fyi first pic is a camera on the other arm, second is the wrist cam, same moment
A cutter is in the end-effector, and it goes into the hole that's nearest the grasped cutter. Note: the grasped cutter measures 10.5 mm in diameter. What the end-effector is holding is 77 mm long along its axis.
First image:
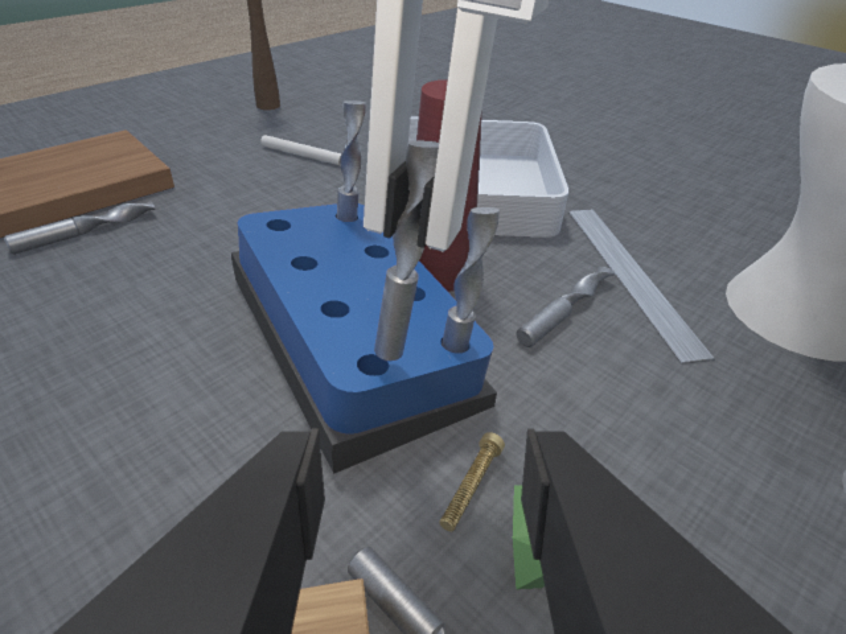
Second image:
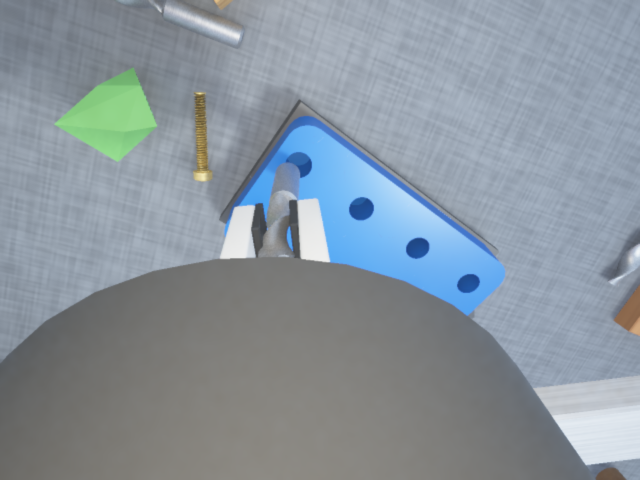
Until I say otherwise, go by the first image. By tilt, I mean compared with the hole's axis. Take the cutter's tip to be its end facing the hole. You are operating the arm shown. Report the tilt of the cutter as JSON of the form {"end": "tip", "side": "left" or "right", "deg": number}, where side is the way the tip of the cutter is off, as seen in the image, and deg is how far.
{"end": "tip", "side": "left", "deg": 2}
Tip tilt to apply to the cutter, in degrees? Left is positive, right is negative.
-2°
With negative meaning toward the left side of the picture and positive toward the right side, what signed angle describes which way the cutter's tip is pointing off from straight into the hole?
-2°
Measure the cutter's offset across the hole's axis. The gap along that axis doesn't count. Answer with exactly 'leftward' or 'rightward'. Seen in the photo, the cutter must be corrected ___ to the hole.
leftward
